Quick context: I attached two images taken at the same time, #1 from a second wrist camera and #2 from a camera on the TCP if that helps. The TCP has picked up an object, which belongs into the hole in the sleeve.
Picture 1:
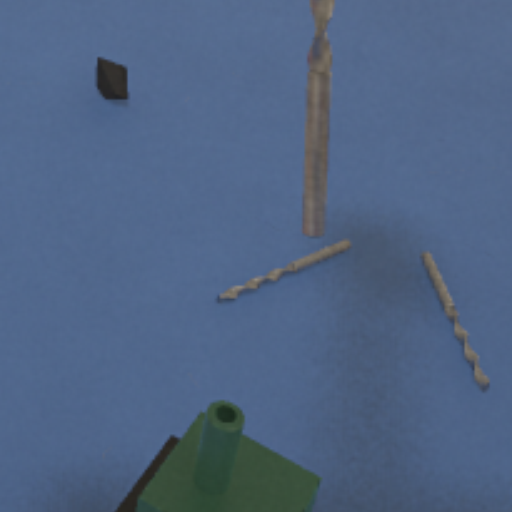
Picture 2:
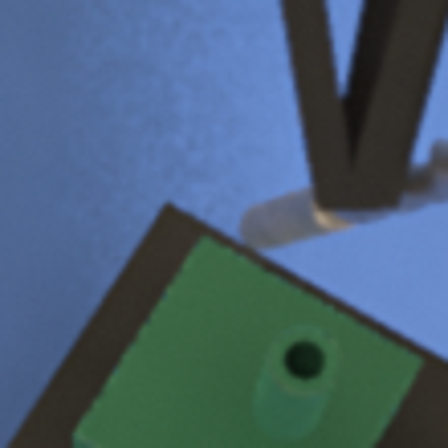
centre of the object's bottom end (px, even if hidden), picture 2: [261, 227]
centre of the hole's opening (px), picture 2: [304, 360]
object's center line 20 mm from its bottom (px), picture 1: [317, 123]
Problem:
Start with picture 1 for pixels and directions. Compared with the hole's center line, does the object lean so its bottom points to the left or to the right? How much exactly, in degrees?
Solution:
11° right
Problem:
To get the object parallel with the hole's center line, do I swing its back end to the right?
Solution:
yes
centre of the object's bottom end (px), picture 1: [313, 234]
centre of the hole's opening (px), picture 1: [225, 414]
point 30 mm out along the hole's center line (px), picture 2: [340, 267]
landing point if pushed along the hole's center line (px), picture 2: [222, 370]
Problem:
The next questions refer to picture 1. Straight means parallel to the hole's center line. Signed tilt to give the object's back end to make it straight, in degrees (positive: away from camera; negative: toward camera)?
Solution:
-13°
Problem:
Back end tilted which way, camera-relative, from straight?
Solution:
Away from the camera.
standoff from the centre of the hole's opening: 44 mm
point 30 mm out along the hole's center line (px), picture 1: [252, 295]
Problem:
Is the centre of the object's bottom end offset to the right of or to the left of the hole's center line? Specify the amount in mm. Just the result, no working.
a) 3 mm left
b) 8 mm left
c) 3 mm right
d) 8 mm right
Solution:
d
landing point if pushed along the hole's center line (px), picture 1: [267, 413]
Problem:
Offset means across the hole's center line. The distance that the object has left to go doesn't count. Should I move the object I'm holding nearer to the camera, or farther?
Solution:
I should move it nearer.
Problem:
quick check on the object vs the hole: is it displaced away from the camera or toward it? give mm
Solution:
away from the camera, 4 mm
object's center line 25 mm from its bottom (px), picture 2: [327, 207]
